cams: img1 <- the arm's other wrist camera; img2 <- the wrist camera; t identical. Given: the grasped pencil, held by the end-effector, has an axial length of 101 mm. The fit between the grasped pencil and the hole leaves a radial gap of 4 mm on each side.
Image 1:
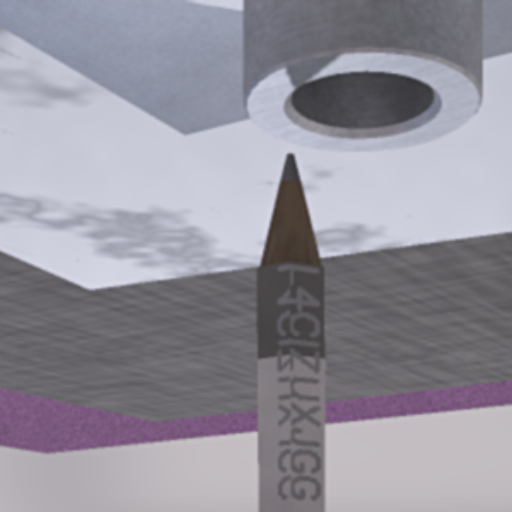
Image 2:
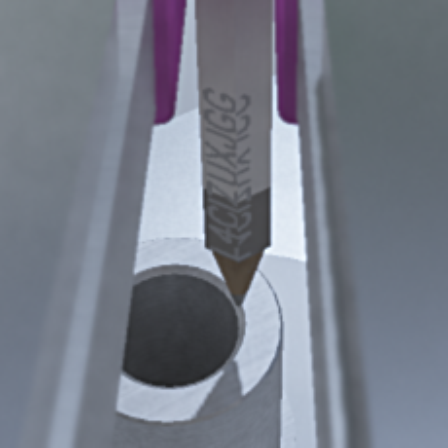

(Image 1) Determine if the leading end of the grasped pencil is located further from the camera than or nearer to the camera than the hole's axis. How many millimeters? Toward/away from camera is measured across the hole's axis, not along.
Nearer, 1.5 mm
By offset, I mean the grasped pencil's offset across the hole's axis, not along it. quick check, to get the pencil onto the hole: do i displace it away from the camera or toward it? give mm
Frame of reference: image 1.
away from the camera, 1.5 mm
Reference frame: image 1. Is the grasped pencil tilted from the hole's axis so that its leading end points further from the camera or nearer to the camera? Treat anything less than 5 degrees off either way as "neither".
neither
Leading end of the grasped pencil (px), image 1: (290, 154)
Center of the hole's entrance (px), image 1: (362, 107)
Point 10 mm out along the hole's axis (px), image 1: (362, 192)
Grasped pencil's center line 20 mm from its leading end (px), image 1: (291, 325)
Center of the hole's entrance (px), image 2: (172, 324)
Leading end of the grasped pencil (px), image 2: (239, 303)
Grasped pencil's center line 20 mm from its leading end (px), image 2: (237, 197)
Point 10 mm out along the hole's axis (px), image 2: (169, 275)
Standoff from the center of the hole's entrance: 6.0 mm
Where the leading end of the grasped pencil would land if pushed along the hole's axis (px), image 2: (239, 332)
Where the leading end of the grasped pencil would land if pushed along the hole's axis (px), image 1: (290, 102)
